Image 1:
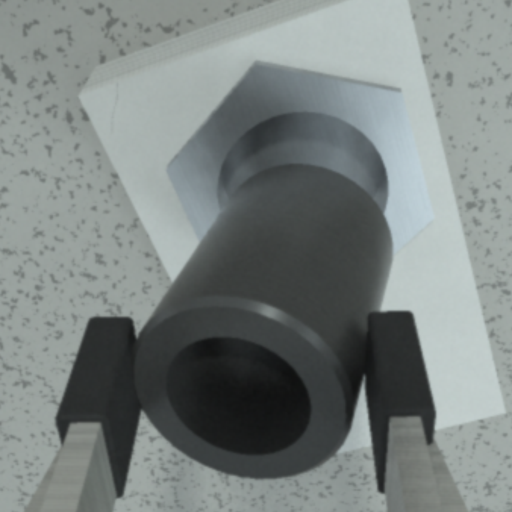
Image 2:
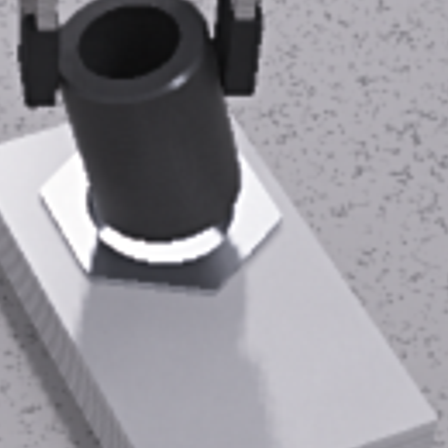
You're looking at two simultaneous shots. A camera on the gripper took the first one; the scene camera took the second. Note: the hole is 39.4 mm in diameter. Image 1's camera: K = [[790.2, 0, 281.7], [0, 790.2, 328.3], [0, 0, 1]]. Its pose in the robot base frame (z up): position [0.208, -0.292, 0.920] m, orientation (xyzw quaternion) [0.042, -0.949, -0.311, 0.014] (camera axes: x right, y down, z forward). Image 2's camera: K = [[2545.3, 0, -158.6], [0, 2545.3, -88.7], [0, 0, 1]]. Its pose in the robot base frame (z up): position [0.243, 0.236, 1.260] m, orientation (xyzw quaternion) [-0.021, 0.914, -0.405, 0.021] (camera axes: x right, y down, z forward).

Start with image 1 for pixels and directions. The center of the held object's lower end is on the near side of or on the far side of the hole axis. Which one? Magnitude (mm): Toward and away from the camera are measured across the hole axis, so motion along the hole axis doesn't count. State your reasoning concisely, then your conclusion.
Image 1: leading end at (304, 247), hole at (302, 194)
Image 2: leading end at (167, 185), hole at (160, 202)
Let g be the gap along the axis, d the offset away from image 1's camera, and s the offset to the right in image 1
s ≈ -0.1 mm
In image 1 it looks 11.4 mm out along the axis: 0.45 g + 0.89 d = 11.4
In image 2 it looks 4.6 mm out along the axis: 0.66 g - 0.72 d + 0.19 s = 4.6
Solving: g = 13.5 mm, d = 6.0 mm
Final answer: far side, 6.0 mm
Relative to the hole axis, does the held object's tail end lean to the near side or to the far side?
near side
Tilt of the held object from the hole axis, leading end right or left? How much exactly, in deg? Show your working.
Leading end at (304, 247)
50 mm back along its center line: (242, 387)
If it were straight, that would be at (311, 396)
The difference has a component of 68.5 px left
At about 5.88 px/mm, that's 68.5 / 5.88 = 11.6 mm
Its tail end leans asin(11.6 / 50) = 13° that way, so its leading end points right
Final answer: right, 13°
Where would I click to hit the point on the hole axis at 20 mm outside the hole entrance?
(304, 237)
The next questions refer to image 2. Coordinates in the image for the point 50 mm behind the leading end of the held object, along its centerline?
(131, 50)
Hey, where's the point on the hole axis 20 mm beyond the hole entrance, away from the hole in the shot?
(164, 150)
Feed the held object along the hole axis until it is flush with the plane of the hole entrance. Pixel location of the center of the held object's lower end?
(163, 220)
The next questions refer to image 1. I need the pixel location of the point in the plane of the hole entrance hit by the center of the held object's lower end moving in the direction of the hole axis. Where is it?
(303, 217)
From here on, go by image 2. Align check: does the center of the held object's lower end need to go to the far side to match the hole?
yes
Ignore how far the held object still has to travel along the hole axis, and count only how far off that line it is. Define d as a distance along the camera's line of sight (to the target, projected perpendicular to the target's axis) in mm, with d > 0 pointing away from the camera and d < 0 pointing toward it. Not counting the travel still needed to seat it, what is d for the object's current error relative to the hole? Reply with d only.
-5.9
